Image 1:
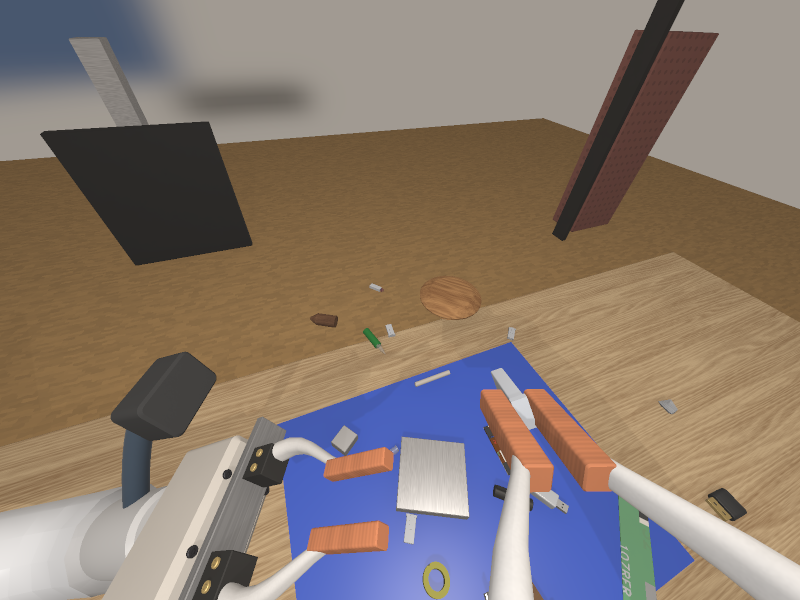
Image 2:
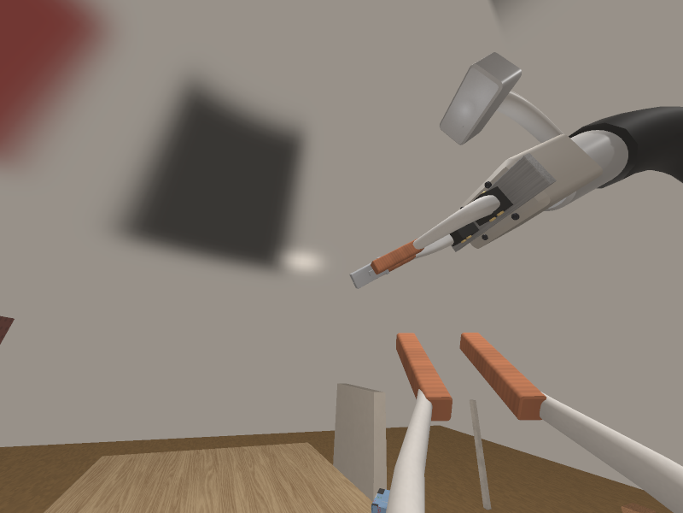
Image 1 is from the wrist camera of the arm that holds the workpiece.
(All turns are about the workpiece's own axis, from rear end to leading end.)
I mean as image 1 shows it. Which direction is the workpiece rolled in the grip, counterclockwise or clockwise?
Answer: counterclockwise

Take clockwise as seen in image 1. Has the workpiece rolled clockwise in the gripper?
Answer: no

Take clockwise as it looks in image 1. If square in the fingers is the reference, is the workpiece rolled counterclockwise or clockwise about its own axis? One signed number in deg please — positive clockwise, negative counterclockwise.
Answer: -22
